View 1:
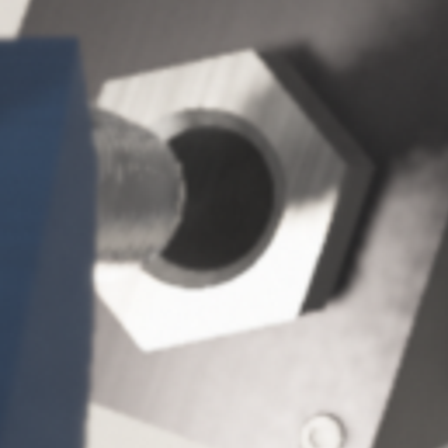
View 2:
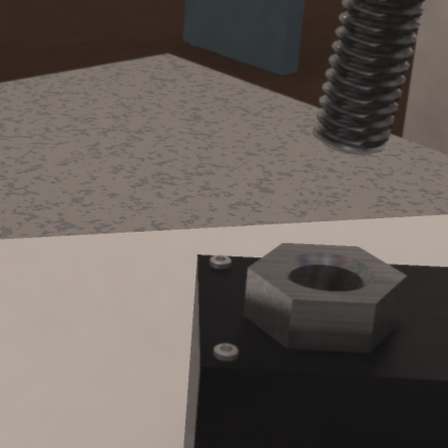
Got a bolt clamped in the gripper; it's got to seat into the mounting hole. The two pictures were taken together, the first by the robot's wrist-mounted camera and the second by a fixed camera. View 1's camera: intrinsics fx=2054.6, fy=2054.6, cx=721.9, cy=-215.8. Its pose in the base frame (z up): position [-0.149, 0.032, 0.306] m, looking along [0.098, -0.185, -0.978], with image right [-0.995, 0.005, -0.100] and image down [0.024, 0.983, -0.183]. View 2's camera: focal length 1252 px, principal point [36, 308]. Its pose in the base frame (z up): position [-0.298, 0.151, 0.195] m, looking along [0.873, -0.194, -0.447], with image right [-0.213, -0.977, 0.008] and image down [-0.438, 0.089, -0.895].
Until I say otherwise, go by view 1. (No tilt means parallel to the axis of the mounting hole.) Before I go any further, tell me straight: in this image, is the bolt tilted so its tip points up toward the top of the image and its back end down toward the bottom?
No
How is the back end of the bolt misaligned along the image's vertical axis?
Tilted up
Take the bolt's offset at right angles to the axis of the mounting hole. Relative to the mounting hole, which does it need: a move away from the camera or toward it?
away
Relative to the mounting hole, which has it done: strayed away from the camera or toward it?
toward
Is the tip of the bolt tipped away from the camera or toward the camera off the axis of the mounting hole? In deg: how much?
5.9° away
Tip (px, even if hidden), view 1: [105, 198]
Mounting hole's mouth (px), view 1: [198, 198]
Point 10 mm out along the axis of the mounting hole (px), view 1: [165, 199]
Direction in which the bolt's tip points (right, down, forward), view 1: [0.00, 0.26, 0.96]
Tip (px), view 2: [348, 140]
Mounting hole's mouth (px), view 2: [326, 271]
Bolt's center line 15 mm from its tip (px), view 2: [366, 72]
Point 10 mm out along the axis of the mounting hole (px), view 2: [332, 229]
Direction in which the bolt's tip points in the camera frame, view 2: [-0.11, 0.85, 0.52]
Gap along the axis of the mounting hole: 30.7 mm
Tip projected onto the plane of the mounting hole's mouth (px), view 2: [332, 274]
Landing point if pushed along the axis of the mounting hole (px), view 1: [214, 194]
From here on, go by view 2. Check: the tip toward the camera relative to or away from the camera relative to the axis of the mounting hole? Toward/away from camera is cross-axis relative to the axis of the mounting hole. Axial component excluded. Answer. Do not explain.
Toward
